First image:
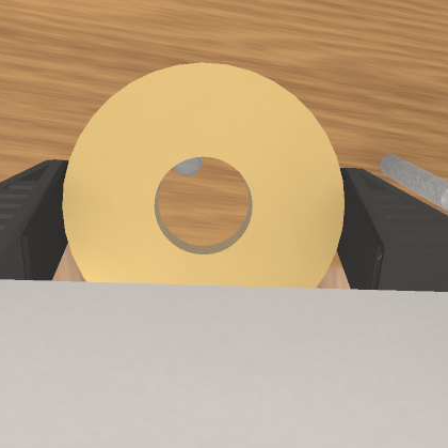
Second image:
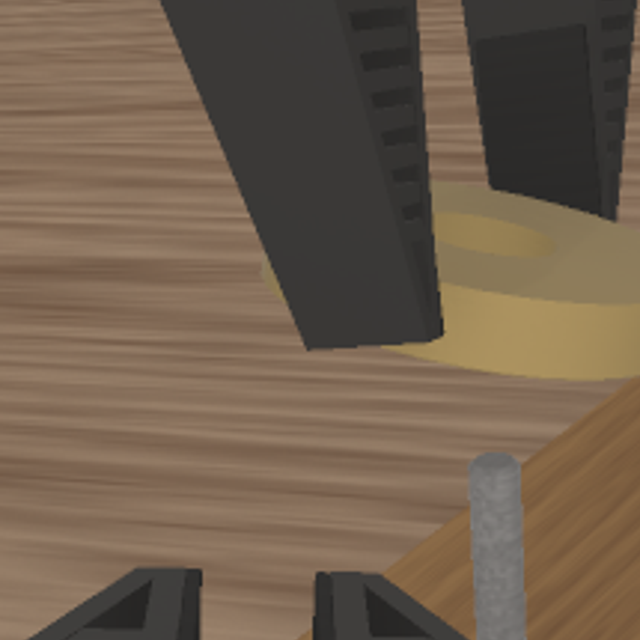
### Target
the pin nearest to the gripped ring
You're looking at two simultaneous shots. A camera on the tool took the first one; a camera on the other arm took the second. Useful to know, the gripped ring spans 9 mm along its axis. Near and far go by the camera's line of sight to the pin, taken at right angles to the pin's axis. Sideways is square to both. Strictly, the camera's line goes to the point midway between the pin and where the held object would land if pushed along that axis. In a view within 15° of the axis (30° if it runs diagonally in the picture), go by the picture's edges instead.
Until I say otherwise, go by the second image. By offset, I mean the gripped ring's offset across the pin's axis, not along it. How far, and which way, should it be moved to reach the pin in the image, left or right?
2 mm right
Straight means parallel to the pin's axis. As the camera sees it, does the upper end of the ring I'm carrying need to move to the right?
No
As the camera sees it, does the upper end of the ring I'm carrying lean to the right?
Yes
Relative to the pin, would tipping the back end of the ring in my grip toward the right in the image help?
No
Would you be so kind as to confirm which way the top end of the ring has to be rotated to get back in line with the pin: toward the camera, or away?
Toward
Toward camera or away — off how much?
1 mm away from the camera.
